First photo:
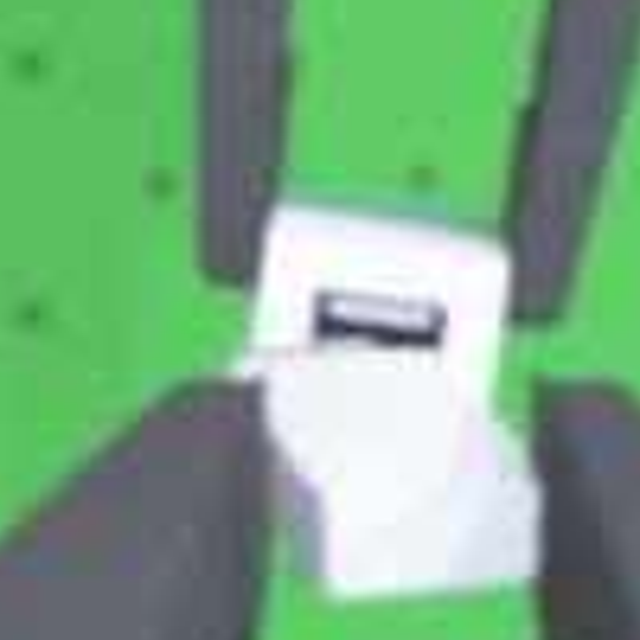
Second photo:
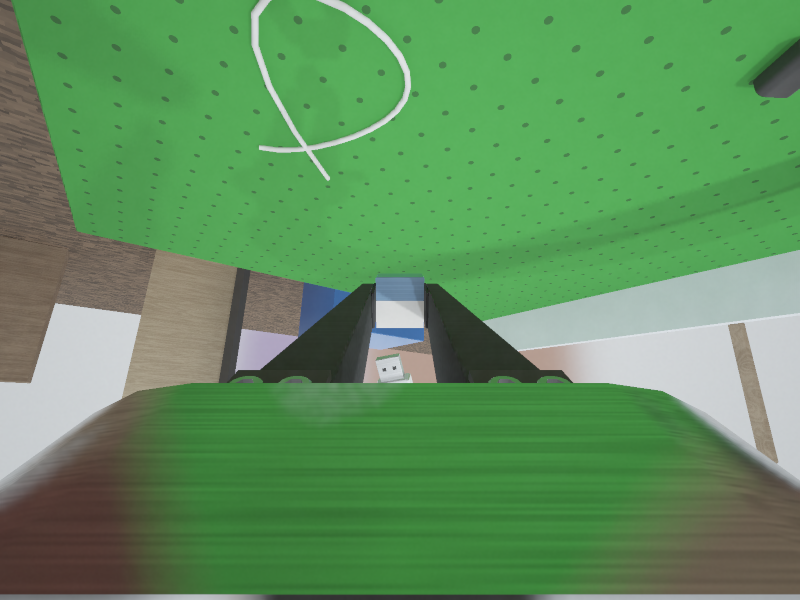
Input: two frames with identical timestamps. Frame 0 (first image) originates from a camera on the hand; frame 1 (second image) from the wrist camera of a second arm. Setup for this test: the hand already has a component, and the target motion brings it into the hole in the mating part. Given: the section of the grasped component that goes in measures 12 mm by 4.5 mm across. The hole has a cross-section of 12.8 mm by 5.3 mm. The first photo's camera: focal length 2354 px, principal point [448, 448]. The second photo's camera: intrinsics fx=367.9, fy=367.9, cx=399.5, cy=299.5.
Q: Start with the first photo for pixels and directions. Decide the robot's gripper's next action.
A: Swing the component's rear end 14 degrees left and 2 degrees toward the top of the picture, pivoting on its leading end. Turn it 8 degrees clockwise, as seen from its rear end. Move the component 6.4 mm right. Then slide it straight in.
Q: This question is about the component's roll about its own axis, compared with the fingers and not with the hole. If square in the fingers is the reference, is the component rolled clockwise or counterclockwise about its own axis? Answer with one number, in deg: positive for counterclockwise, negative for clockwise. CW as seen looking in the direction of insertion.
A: 0
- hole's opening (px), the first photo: [378, 324]
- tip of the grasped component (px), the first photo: [303, 366]
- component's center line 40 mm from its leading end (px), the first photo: [415, 513]
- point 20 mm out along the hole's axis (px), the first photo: [376, 374]
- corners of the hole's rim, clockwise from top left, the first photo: [314, 287], [449, 306], [441, 360], [307, 342]
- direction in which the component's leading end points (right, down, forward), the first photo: [-0.26, -0.30, 0.92]
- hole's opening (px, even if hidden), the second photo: [399, 324]
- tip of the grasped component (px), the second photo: [387, 356]
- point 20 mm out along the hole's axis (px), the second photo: [399, 362]
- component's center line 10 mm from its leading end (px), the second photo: [392, 374]
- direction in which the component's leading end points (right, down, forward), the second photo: [-0.24, -0.95, -0.19]
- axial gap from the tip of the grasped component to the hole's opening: 17.1 mm
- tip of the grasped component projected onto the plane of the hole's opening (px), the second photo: [387, 323]
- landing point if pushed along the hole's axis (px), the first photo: [310, 324]
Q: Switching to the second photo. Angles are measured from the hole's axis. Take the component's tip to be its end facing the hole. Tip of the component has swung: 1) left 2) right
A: 1
